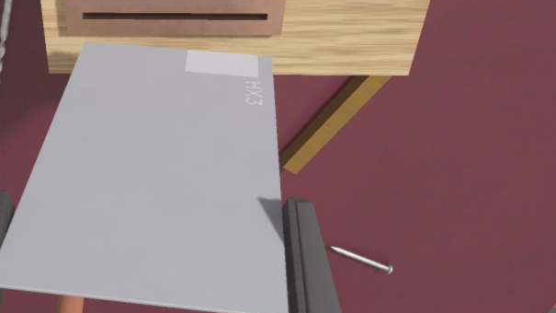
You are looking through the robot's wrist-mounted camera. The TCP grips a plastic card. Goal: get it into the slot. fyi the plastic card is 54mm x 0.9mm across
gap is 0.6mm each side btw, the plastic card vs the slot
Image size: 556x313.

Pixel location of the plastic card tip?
(177,49)
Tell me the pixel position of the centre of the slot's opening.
(174,16)
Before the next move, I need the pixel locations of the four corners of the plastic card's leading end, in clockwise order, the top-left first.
(89,41), (266,55), (266,58), (89,43)
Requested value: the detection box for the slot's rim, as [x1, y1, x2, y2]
[82, 12, 267, 20]
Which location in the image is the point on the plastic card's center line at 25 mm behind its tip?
(168,100)
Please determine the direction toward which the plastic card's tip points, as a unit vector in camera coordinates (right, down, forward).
[0.12, -0.64, 0.76]
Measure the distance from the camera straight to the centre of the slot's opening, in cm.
18.0 cm
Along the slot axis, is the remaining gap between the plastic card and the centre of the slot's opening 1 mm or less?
no
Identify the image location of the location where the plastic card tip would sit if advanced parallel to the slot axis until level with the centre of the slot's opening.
(176,32)
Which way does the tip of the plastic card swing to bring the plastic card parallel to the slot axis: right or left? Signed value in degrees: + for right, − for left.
-6
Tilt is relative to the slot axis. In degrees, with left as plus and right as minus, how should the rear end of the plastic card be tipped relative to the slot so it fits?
-6°
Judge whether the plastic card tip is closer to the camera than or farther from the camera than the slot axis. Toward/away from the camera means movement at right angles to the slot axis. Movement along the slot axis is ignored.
farther
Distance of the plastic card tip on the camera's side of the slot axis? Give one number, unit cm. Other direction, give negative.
-0.5
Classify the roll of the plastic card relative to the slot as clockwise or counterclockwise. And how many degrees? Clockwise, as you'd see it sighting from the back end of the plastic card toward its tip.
1° clockwise
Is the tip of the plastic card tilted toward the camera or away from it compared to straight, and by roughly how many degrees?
Toward the camera, 3°
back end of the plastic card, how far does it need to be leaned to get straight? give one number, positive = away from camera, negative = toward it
-3°
